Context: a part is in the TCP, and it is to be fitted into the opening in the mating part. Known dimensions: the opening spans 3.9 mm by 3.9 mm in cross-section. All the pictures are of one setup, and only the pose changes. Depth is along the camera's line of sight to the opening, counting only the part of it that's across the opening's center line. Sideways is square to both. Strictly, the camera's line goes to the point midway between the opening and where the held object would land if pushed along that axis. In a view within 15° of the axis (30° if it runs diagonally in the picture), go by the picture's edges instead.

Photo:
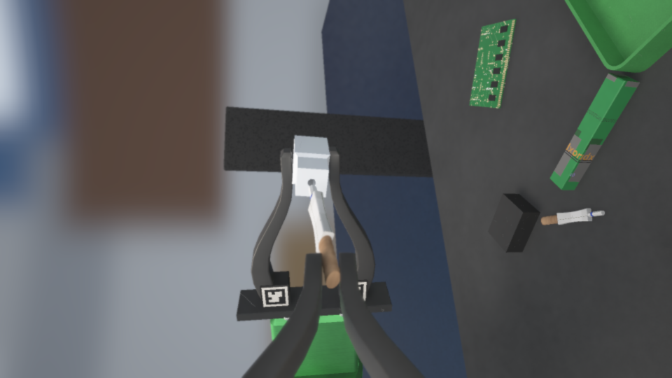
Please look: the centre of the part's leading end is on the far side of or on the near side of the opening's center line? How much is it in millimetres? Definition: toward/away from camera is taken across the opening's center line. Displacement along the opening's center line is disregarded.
Near side, 2.4 mm

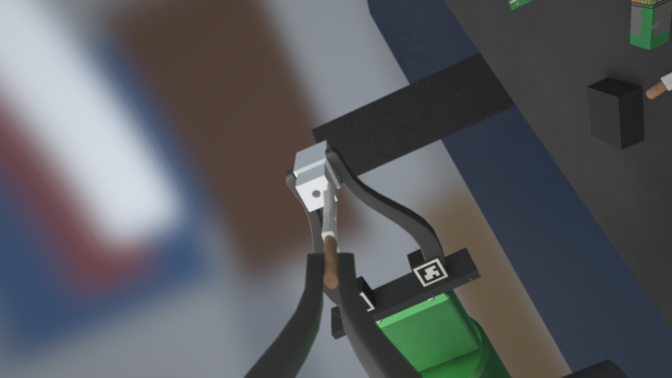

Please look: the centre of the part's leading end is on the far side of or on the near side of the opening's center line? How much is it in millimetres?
Near side, 5.3 mm

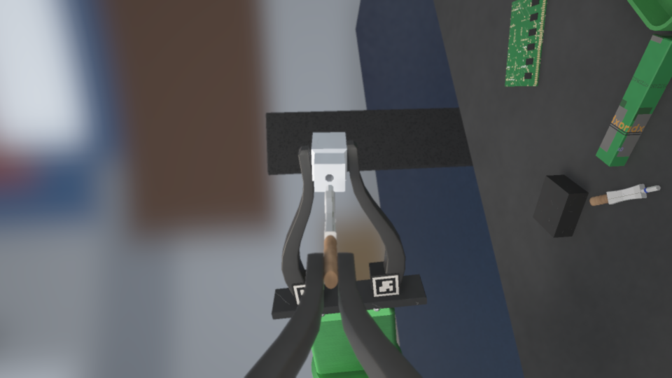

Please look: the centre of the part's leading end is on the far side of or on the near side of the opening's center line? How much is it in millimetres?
0.0 mm

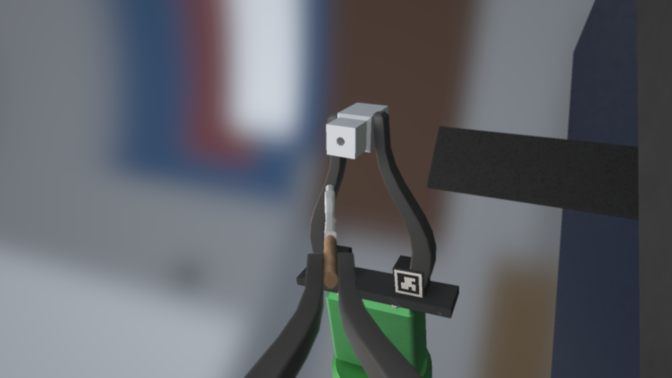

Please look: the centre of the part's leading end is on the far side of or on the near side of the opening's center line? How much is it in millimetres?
Far side, 11.2 mm

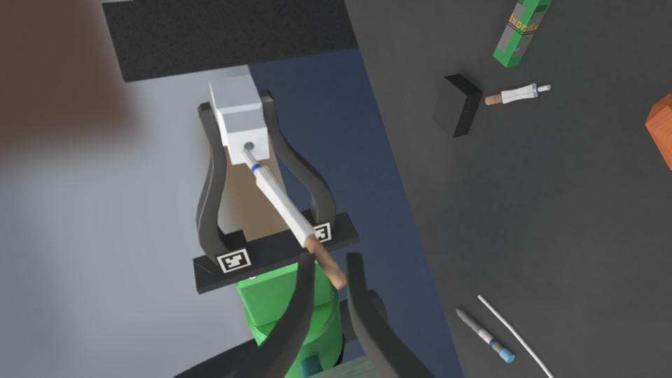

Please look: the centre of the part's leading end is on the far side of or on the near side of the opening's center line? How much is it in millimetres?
Far side, 1.1 mm

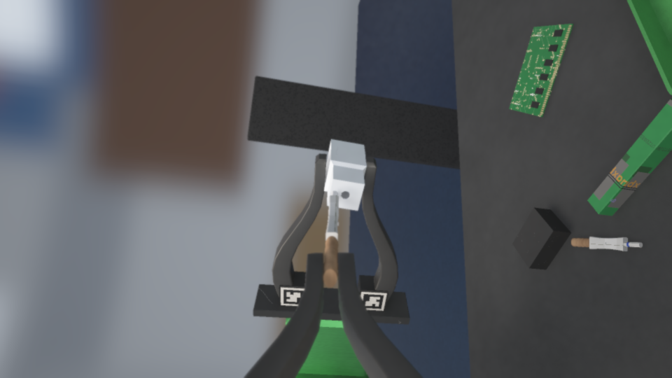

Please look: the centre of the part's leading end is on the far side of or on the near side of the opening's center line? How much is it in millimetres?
Near side, 1.0 mm

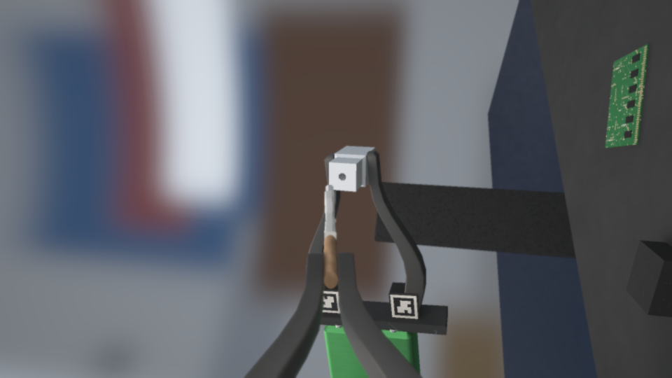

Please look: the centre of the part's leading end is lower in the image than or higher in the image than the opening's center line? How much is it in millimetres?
Higher, 2.2 mm
